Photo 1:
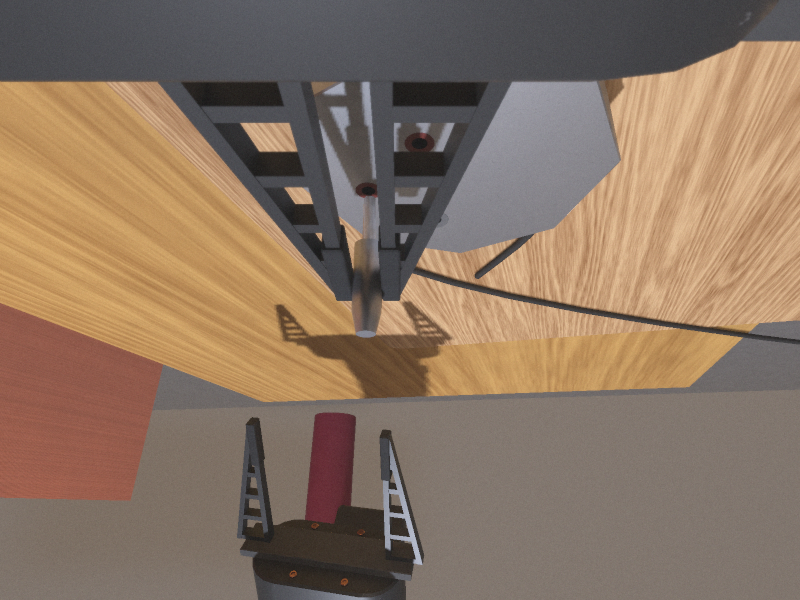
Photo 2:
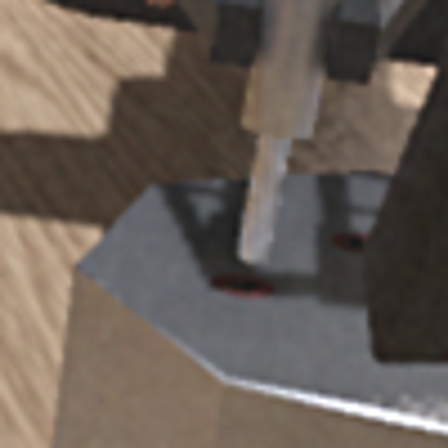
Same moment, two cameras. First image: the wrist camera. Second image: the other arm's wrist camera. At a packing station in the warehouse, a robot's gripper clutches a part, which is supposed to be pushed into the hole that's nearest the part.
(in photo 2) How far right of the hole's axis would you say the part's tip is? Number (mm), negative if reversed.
0.7

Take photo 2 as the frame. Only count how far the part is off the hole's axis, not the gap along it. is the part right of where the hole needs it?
yes

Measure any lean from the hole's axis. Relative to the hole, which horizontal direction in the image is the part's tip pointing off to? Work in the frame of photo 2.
Left

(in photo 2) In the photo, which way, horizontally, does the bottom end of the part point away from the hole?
Left
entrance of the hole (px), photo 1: (368, 190)
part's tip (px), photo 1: (370, 198)
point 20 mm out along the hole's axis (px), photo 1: (364, 243)
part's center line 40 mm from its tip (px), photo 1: (366, 311)
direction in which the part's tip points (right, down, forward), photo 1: [0.00, -0.91, 0.41]
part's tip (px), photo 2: (252, 261)
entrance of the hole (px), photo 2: (242, 286)
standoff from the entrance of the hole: 3.3 mm
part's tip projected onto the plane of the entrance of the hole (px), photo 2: (248, 285)
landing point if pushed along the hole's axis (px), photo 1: (370, 189)
